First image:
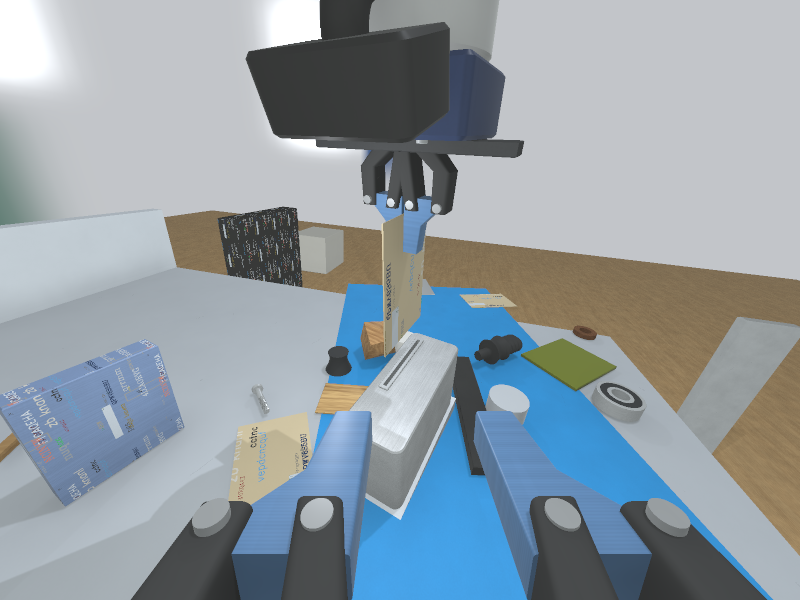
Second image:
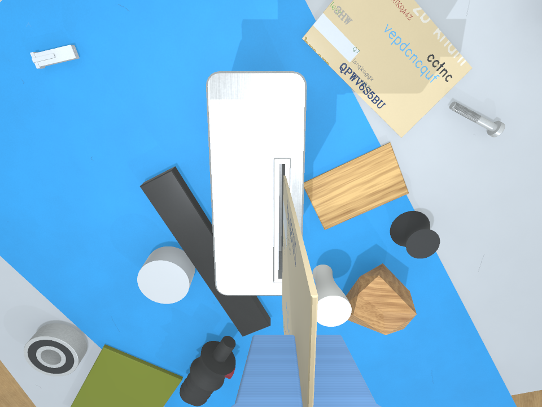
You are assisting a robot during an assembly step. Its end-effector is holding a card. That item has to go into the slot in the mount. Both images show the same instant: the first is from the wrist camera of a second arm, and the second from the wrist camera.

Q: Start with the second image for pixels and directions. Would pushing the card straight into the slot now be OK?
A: Yes. It's lined up and straight, so push it straight in.
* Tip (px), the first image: (404, 334)
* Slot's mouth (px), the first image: (403, 360)
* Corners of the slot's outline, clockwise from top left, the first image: (417, 339), (420, 340), (386, 385), (382, 384)
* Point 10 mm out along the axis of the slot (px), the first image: (403, 350)
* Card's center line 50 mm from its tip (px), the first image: (405, 270)
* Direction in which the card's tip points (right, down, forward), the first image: [-0.01, 0.86, 0.51]
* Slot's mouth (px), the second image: (281, 223)
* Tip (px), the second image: (283, 243)
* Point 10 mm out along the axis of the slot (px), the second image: (282, 231)
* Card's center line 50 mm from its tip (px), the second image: (292, 318)
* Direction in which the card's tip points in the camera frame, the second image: [0.00, -0.26, 0.97]
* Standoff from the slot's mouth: 25 mm
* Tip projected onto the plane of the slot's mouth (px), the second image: (281, 223)
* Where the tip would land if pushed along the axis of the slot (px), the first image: (403, 360)
